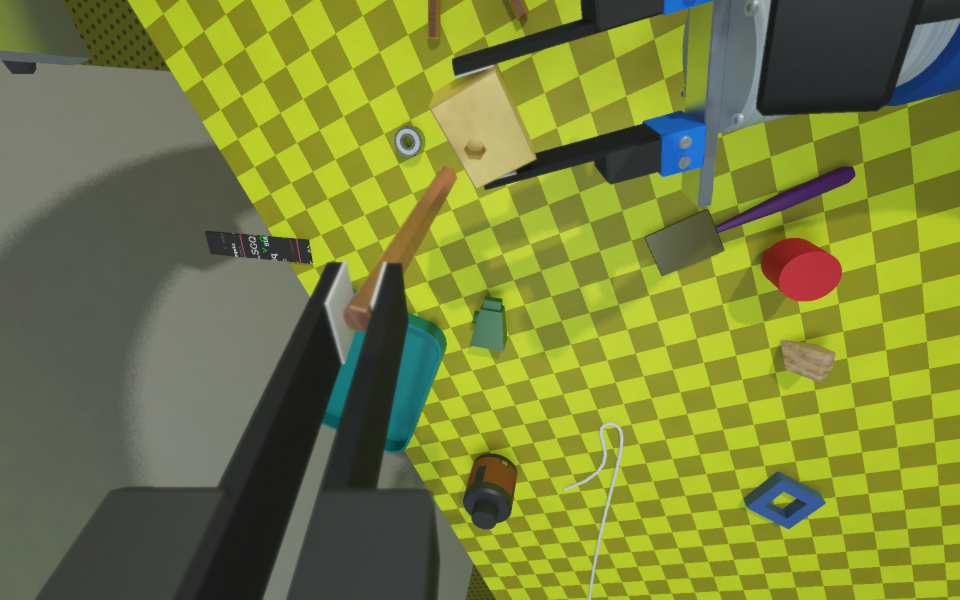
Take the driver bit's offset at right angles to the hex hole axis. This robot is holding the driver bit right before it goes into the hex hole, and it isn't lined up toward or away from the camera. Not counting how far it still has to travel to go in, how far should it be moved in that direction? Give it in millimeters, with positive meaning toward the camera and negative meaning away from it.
+6.3 mm
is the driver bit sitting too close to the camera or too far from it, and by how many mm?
too far from the camera, 6.3 mm
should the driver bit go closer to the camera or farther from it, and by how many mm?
closer to the camera, 6.3 mm
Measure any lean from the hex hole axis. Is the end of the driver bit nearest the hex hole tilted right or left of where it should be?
right
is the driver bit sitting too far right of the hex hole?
no
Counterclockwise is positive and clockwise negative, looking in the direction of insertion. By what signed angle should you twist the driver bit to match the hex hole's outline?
+8.4°
